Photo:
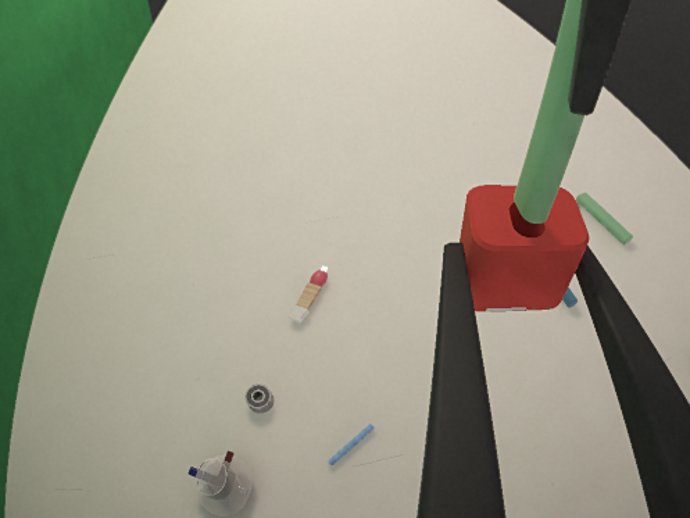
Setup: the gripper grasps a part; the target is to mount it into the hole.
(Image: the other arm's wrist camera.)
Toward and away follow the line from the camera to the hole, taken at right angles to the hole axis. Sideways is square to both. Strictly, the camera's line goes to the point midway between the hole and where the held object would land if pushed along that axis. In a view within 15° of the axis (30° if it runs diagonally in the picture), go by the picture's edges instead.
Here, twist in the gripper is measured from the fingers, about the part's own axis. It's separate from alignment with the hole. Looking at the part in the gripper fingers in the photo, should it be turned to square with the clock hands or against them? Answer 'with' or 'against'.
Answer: with

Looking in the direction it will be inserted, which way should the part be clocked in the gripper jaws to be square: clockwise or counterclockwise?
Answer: Clockwise

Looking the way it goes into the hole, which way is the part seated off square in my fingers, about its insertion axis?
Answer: Counterclockwise

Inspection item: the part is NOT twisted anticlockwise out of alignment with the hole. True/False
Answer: False

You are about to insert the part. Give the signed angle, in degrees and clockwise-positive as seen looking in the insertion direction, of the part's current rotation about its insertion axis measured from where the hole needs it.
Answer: -10°

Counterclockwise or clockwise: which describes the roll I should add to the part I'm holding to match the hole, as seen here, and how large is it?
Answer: Clockwise, 10°.

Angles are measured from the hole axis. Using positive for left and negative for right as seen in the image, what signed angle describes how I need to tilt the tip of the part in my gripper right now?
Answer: -3°

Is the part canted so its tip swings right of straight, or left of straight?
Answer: Left

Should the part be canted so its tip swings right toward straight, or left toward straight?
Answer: Right
